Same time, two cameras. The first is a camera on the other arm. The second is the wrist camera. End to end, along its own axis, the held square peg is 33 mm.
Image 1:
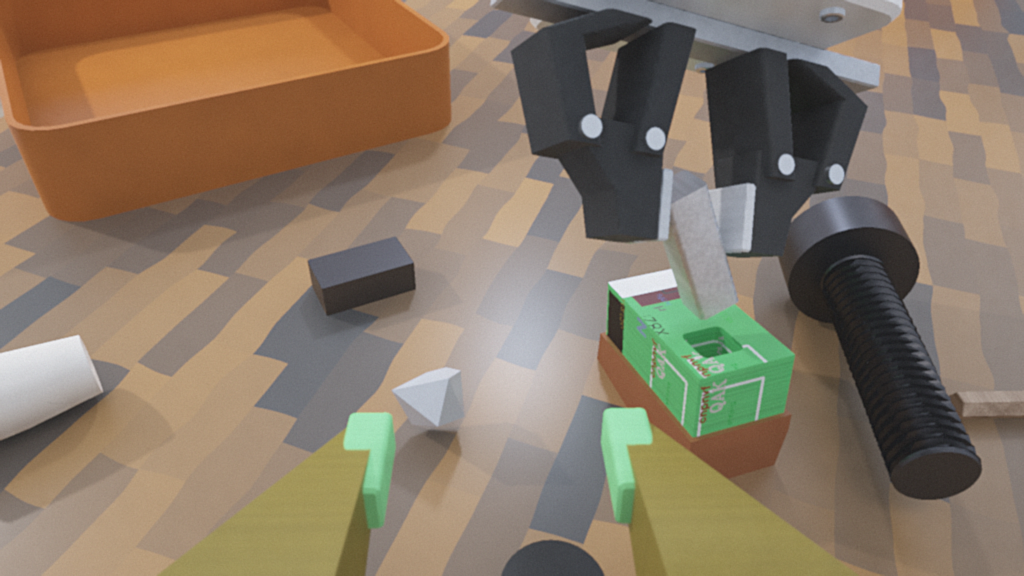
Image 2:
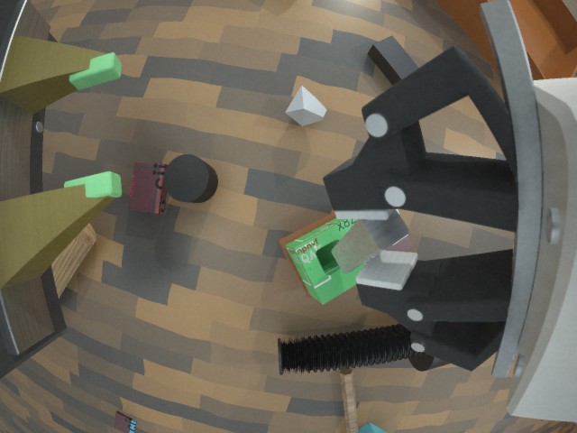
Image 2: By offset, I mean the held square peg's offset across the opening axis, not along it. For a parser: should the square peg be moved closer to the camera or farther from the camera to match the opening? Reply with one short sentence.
It should be moved closer to the camera.

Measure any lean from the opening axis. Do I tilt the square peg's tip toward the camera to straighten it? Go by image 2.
Yes.

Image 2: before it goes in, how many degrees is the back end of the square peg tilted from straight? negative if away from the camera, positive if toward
+11°

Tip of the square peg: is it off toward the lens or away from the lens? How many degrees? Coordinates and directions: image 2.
Away from the lens, 11°

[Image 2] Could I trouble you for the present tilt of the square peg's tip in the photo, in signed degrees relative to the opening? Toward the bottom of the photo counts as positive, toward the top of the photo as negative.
+17°

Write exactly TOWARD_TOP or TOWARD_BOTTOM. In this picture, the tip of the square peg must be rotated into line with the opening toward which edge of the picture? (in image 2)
TOWARD_TOP

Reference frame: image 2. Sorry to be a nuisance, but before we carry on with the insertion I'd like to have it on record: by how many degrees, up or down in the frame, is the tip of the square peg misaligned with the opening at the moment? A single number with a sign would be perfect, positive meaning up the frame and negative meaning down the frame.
-17°

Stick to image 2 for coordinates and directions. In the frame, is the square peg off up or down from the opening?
up

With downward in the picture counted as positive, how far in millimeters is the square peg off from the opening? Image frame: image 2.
-1.9 mm
